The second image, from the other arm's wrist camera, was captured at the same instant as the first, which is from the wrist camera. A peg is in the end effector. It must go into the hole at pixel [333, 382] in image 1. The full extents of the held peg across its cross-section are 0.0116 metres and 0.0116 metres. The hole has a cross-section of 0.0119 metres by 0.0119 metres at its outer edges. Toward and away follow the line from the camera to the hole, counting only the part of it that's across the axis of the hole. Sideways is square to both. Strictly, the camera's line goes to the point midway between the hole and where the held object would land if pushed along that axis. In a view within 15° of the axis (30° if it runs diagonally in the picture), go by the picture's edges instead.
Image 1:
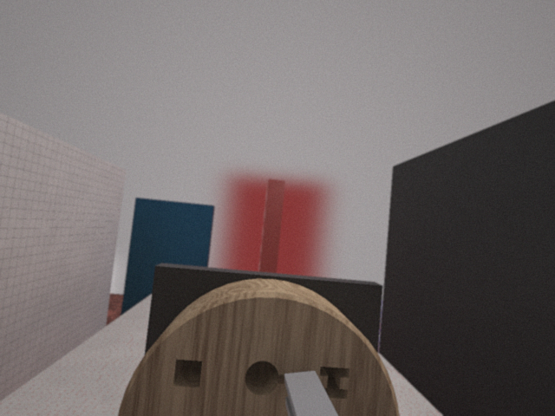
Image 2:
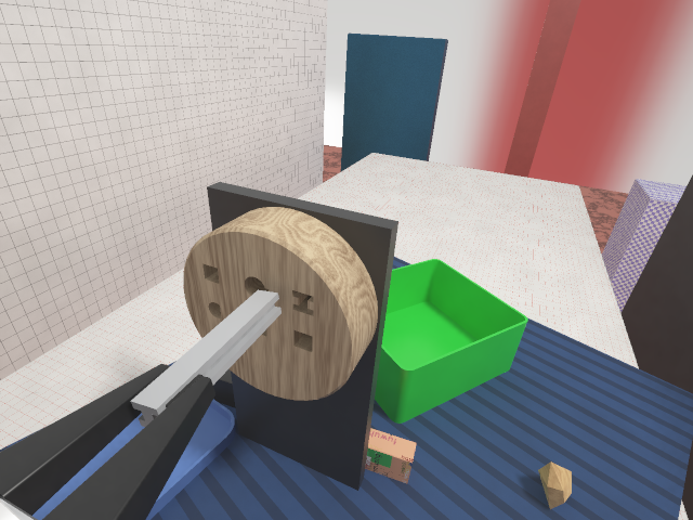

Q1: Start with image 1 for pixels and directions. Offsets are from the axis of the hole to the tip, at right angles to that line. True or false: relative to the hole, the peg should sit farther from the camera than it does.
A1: True
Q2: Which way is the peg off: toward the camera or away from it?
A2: Toward the camera, 7.4 mm.
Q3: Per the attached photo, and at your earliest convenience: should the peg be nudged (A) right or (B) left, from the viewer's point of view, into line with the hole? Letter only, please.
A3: A
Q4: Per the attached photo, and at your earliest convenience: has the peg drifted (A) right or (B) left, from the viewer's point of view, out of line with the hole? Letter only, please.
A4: B
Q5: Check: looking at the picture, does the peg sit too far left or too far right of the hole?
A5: Too far left
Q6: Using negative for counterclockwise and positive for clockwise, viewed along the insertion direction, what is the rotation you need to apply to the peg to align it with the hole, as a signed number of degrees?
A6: +8.2°
